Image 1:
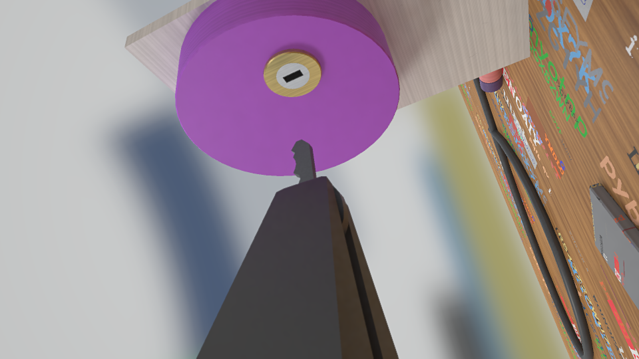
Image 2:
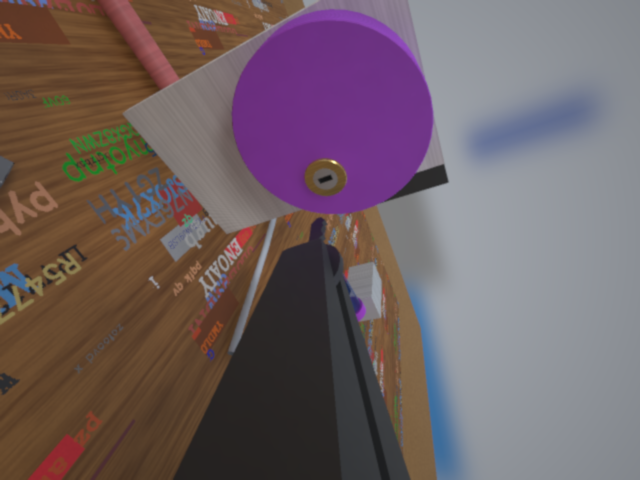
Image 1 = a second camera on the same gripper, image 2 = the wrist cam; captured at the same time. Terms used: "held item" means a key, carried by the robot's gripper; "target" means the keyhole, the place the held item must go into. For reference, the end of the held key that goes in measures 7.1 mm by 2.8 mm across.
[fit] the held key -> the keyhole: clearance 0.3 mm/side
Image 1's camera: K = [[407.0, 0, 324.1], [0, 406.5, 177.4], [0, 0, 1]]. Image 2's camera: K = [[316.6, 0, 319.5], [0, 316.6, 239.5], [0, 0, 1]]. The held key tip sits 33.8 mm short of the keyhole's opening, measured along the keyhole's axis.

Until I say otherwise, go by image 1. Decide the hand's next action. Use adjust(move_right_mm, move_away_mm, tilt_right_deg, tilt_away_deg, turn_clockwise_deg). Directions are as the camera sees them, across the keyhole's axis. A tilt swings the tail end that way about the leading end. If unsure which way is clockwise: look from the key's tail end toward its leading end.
adjust(0.1, -0.2, 0, 0, 0)

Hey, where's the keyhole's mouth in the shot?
(293, 76)

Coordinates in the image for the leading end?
(300, 142)

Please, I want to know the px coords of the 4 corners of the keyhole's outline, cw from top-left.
(282, 77), (299, 69), (303, 75), (286, 82)

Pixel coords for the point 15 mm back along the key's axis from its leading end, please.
(304, 177)

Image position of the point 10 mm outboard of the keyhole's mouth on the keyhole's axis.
(295, 94)

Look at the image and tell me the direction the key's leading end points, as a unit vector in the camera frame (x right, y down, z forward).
[-0.12, -0.81, 0.57]

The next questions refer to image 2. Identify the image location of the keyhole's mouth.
(325, 179)

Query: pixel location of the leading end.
(320, 219)

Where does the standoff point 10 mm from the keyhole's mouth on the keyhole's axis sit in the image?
(323, 190)

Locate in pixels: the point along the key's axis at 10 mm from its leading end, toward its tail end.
(318, 234)

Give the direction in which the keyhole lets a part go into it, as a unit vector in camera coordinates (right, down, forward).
[0.09, -0.69, 0.72]

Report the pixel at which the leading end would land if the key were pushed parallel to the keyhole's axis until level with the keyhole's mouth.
(325, 178)

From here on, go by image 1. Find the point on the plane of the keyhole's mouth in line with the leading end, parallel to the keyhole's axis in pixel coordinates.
(292, 76)
